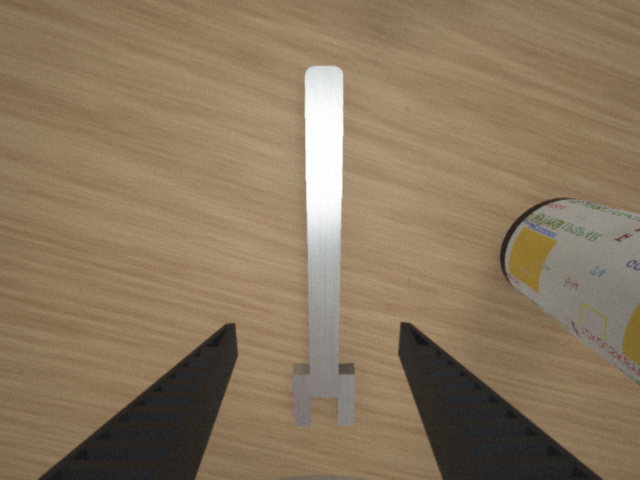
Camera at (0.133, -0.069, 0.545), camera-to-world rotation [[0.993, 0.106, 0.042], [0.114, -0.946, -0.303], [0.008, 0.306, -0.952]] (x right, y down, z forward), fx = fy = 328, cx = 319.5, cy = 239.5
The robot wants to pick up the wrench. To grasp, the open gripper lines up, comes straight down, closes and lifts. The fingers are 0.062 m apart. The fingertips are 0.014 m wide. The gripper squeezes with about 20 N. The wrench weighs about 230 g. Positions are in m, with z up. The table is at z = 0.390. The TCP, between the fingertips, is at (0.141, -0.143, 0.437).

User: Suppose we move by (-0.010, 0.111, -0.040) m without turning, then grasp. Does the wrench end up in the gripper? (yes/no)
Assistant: no

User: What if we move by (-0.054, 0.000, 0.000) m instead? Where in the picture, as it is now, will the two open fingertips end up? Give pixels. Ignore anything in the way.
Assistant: (91, 325) and (257, 325)

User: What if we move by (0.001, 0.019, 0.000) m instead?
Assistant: (241, 296) and (411, 295)

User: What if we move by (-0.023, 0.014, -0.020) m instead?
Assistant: (194, 277) and (341, 276)

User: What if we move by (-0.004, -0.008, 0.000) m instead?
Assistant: (226, 355) and (386, 354)

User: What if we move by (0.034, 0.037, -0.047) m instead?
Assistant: (332, 224) and (459, 224)
